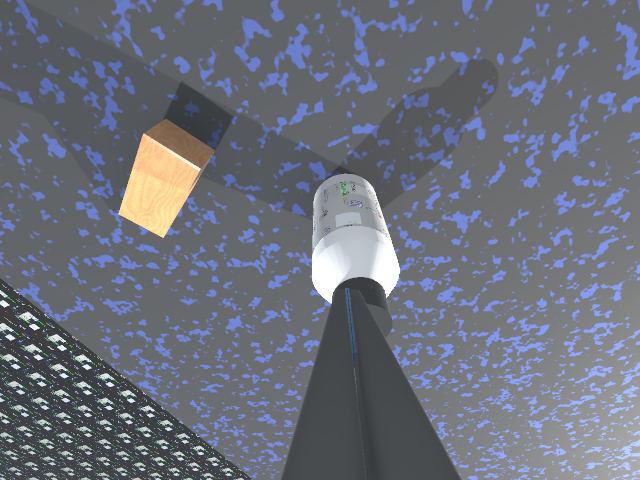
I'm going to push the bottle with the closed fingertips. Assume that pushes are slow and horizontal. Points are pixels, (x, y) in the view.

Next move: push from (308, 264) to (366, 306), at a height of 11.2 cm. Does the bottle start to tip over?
Yes.
